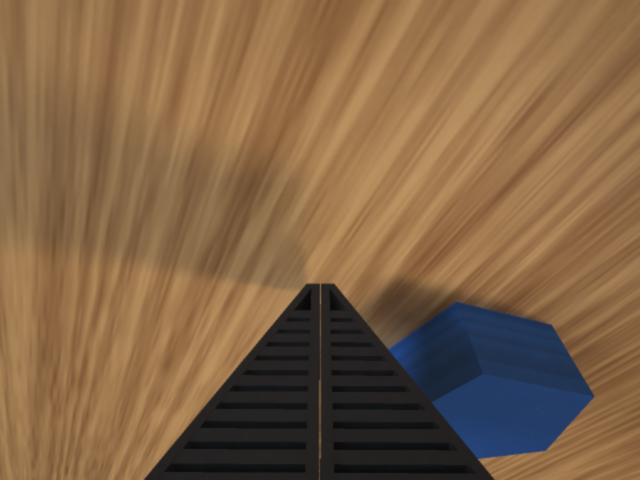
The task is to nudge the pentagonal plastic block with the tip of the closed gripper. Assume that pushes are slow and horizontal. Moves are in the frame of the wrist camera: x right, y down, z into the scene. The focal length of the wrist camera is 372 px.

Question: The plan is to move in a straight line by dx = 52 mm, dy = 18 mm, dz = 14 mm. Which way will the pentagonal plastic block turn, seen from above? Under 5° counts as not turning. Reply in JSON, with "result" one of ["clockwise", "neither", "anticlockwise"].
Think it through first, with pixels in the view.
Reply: The push goes from (320, 303) to (477, 351).
In the view, it goes mostly right.
The center of mass is at (474, 388). Projected to the push's height, it's at (471, 379).
The push's line passes above the center of mass.
Pushing right, above the center of mass, turns it clockwise.
Answer: {"result": "clockwise"}

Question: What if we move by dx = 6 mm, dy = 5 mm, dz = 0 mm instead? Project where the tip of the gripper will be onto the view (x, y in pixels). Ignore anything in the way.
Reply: (340, 320)

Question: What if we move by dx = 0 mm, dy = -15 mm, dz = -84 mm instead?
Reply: (321, 302)
